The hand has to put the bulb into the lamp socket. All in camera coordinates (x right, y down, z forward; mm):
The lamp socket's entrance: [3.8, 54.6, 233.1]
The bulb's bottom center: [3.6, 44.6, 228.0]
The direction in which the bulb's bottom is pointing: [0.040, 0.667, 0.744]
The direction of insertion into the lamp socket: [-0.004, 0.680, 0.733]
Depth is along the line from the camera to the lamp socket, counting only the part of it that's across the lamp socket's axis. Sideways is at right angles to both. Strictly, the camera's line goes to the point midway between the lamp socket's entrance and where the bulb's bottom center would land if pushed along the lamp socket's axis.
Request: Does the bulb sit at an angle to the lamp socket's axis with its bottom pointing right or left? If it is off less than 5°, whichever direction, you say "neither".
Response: neither
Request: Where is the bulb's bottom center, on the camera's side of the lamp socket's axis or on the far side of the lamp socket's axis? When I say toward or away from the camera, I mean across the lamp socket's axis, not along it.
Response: far side
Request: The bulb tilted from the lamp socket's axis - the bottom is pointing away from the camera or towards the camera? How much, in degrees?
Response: 1° away
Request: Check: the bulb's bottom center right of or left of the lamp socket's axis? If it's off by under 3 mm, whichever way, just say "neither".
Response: neither
